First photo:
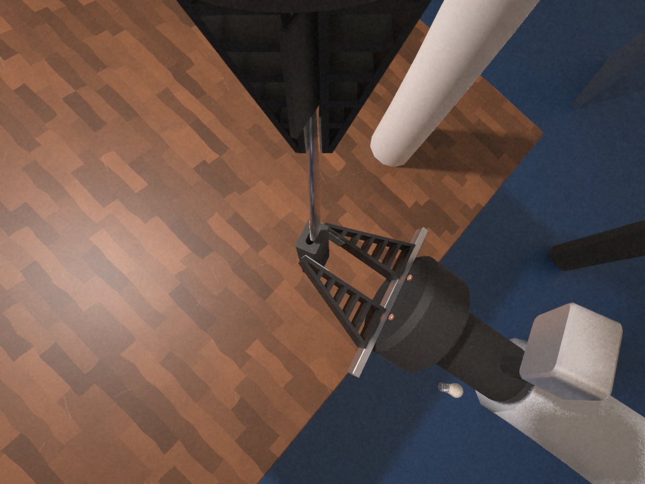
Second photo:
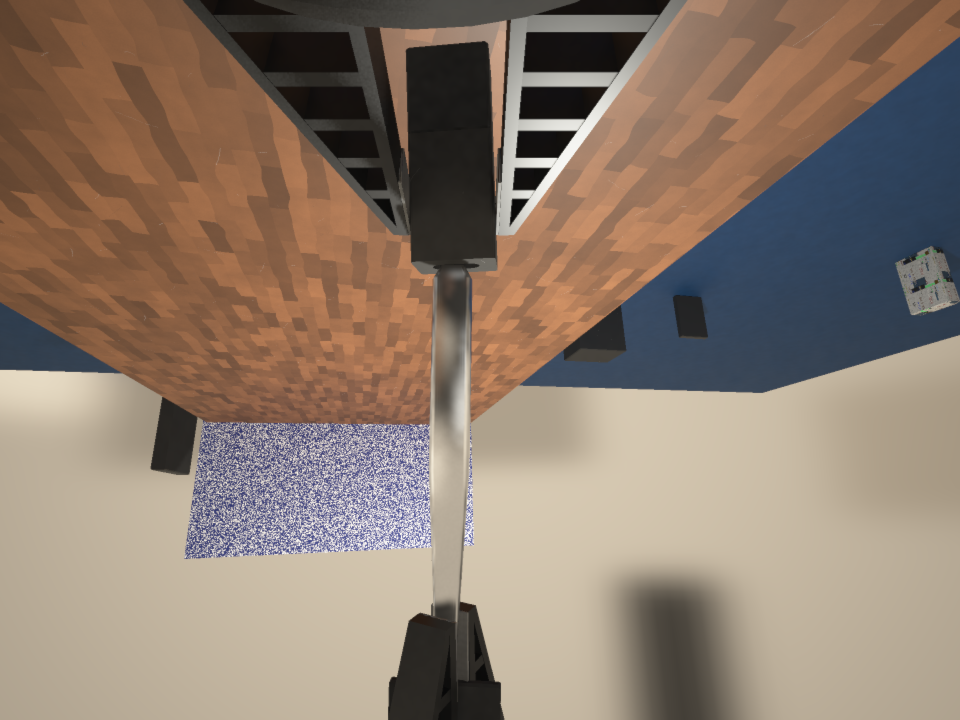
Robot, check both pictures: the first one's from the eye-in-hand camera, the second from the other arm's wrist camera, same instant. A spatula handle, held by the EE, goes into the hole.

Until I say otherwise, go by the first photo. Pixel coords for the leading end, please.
(315, 236)
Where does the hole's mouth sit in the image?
(312, 236)
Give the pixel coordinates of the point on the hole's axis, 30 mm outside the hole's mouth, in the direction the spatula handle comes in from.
(309, 217)
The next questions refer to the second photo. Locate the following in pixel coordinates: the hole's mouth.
(456, 266)
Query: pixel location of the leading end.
(452, 265)
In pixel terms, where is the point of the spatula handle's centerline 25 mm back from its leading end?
(451, 353)
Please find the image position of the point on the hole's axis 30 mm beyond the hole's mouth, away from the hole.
(459, 370)
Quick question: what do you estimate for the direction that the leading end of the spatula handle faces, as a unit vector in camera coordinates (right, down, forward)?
[0.01, -1.00, 0.06]
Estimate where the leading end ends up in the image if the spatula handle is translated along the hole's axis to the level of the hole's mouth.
(452, 264)
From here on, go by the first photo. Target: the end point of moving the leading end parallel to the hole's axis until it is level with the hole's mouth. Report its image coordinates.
(315, 236)
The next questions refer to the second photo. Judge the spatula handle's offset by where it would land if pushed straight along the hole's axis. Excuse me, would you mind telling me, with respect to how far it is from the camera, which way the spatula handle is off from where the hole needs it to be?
Too near the camera
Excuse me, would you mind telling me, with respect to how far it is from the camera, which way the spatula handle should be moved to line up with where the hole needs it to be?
Farther from the camera
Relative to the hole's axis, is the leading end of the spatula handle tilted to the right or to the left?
right
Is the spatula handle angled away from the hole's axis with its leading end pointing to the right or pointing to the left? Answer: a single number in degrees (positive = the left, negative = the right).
-3
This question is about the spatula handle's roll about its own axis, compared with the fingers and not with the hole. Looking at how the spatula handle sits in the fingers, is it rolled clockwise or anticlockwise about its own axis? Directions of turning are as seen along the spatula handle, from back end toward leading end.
clockwise
